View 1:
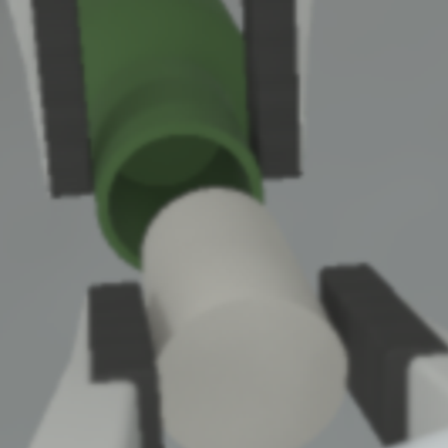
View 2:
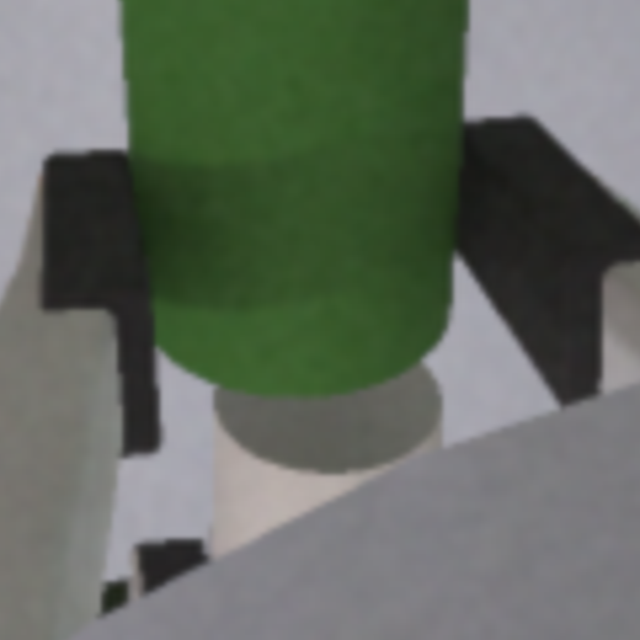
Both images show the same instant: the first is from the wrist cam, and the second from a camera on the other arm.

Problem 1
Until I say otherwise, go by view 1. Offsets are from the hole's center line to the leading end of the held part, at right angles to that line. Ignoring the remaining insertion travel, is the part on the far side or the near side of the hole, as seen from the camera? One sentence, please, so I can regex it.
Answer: It is on the far side.
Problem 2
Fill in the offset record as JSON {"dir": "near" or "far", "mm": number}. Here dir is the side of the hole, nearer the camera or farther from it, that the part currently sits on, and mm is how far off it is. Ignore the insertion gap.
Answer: {"dir": "far", "mm": 4.1}
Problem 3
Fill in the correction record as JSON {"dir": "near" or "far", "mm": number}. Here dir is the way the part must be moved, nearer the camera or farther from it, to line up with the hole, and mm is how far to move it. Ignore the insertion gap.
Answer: {"dir": "near", "mm": 4.1}
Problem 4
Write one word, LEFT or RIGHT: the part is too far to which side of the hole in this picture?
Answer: RIGHT
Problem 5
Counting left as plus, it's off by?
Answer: -3.3 mm
